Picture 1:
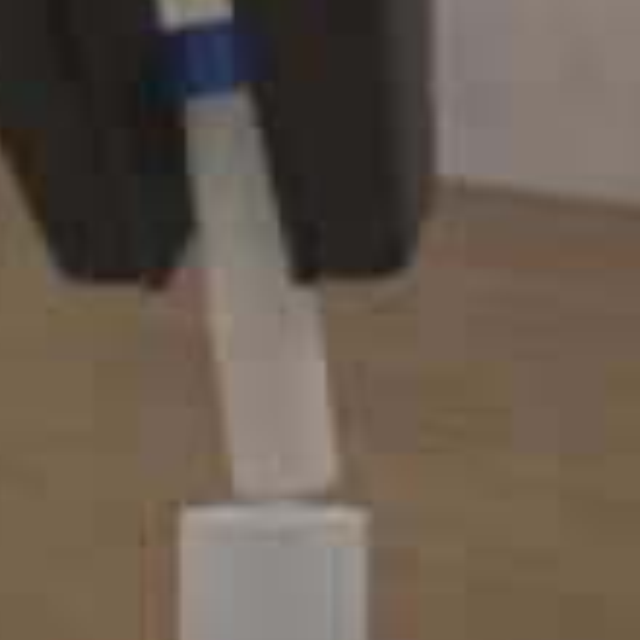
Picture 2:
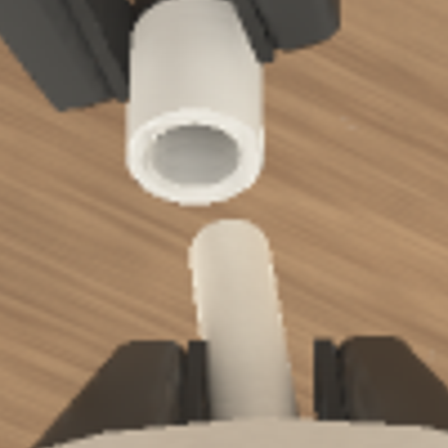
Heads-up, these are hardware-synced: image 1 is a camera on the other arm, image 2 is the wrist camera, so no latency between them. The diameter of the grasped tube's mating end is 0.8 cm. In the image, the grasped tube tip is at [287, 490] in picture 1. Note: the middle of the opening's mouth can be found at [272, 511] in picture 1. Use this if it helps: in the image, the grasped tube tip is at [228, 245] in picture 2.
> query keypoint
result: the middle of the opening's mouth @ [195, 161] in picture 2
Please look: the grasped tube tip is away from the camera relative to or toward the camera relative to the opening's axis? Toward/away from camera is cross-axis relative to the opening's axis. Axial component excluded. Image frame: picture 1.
Away

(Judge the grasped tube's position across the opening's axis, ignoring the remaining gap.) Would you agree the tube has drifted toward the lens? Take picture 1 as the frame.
No

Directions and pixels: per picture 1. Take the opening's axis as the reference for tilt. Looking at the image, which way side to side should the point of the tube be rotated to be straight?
Left

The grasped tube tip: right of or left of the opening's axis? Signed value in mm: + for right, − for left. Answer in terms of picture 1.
1

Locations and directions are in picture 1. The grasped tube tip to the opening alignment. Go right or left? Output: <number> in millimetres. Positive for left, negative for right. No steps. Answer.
1

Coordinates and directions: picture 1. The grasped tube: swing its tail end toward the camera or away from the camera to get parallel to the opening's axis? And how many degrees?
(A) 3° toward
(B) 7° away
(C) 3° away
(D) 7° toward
C
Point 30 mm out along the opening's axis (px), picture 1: [270, 79]
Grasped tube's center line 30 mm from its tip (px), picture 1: [233, 90]
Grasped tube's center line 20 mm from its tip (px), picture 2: [251, 394]
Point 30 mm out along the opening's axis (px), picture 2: [192, 419]
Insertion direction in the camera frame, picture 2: [-0.01, -0.78, 0.63]
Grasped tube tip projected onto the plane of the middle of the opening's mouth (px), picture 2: [228, 240]
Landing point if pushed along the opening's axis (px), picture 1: [287, 498]
